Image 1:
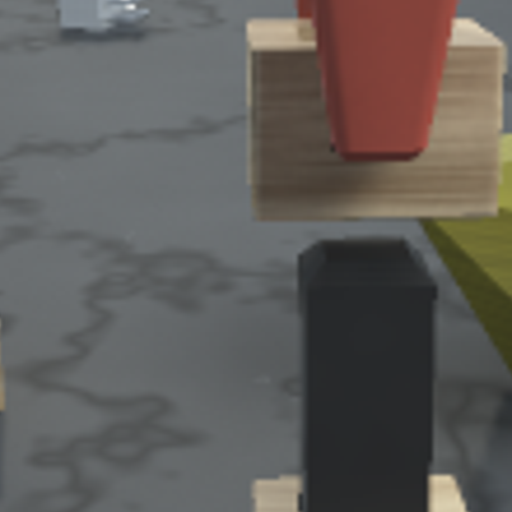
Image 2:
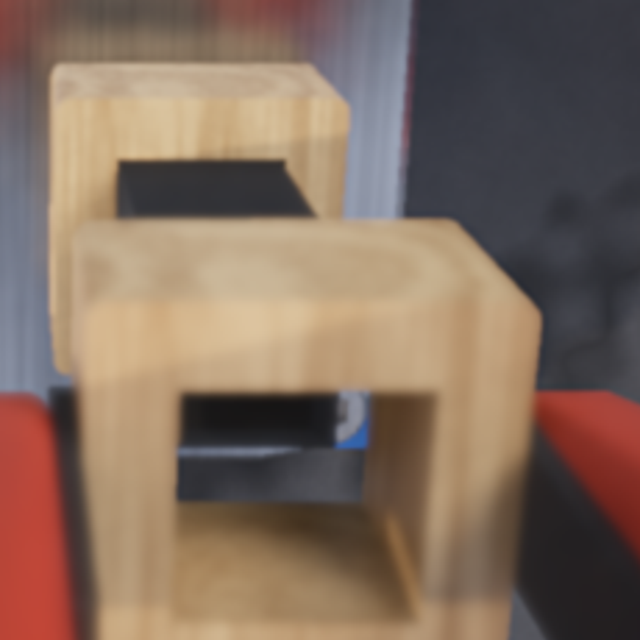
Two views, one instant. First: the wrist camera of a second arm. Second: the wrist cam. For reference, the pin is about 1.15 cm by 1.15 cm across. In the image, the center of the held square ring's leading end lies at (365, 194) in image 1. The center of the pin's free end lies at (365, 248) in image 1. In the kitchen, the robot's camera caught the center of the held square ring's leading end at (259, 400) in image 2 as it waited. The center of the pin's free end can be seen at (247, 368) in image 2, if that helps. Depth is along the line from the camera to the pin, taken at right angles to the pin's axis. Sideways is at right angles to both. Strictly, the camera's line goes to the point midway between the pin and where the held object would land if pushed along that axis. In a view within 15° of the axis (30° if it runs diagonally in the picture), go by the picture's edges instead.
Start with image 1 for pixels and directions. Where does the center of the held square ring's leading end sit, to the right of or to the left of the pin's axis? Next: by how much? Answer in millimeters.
0 mm
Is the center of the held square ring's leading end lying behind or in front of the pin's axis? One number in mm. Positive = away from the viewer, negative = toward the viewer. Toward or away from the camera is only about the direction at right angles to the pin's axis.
0
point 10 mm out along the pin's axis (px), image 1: (366, 139)
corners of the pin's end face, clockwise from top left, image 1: (320, 239), (402, 237), (412, 258), (326, 260)
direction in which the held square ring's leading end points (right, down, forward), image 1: [0.01, 0.94, 0.34]
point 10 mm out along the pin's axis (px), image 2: (272, 434)
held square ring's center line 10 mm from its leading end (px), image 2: (287, 473)
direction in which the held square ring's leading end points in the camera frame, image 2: [0.00, -0.33, 0.94]
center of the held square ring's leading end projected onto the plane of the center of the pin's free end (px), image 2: (247, 369)
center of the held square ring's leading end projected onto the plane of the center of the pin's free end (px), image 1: (364, 248)
